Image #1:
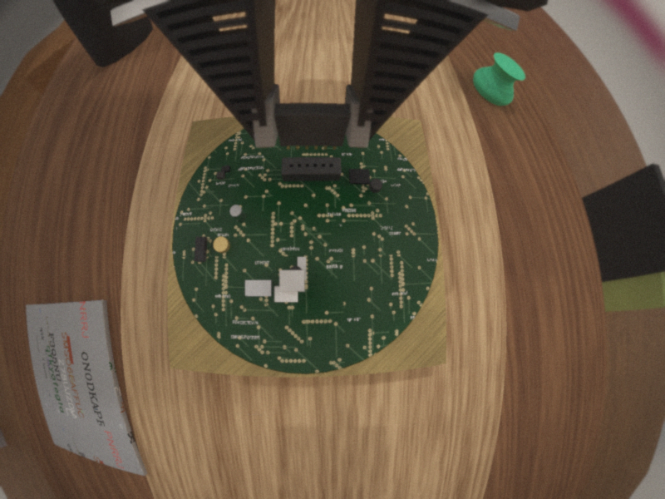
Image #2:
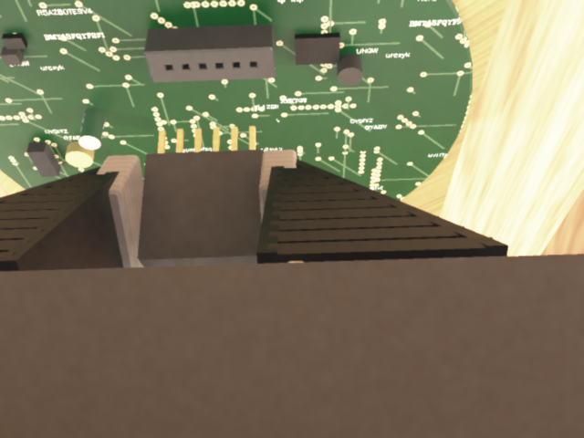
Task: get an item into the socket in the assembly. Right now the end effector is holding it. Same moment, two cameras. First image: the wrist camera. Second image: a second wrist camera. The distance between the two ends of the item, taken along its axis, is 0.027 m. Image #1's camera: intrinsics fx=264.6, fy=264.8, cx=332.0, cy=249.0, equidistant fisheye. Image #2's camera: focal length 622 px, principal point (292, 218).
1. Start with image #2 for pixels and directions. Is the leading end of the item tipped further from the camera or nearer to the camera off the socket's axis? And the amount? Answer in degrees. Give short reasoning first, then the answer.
If it were straight, the item would be seen about 50° from end-on
It's seen about 57° from end-on
Its rear end leans 57 - 50 = 7° further from the camera, so its leading end points nearer to the camera
Answer: Nearer, 7°
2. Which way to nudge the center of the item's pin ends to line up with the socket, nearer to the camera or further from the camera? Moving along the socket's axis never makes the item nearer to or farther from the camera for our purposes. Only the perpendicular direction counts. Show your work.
Image #2: leading end at (207, 129), socket at (210, 66)
Image #1: leading end at (311, 147), socket at (311, 165)
Let g be the gap along the axis, d the offset away from image #2's camera, and s the offset to the right in image #2
s ≈ 0.3 mm
In image #2 it looks 11.9 mm out along the axis: 0.7 g + 0.72 d = 11.9
In image #1 it looks 6.7 mm out along the axis: 0.49 g - 0.86 d - 0.17 s = 6.7
Solving: g = 15.8 mm, d = 1.2 mm
Answer: Nearer
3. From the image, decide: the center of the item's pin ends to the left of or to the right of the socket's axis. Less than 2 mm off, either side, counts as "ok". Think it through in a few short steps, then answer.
Leading end at (207, 129), socket at (210, 66)
Gap along the axis ≈ 15.9 mm
Pushed straight in, it lands at (211, 70)
Its miss has a component of 1.3 px to the right
Scale that way ≈ 4.88 px/mm
Offset = 1.3 / 4.88 = 0.3 mm
Answer: ok
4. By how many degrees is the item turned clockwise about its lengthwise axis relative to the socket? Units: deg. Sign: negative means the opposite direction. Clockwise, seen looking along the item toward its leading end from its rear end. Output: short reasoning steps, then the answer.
Across its leading end, its midline runs from (160, 131) to (255, 127)
Matched to the socket, that would run from (160, 131) to (255, 127)
So it's rolled about 0°
Answer: 0
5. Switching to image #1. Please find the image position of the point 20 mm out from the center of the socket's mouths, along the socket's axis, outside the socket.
(311, 139)
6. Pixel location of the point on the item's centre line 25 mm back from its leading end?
(312, 112)
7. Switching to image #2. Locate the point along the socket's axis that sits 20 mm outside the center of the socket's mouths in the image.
(205, 142)
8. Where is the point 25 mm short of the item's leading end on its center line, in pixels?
(203, 248)
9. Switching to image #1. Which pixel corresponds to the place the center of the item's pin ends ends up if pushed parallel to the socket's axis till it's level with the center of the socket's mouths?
(311, 167)
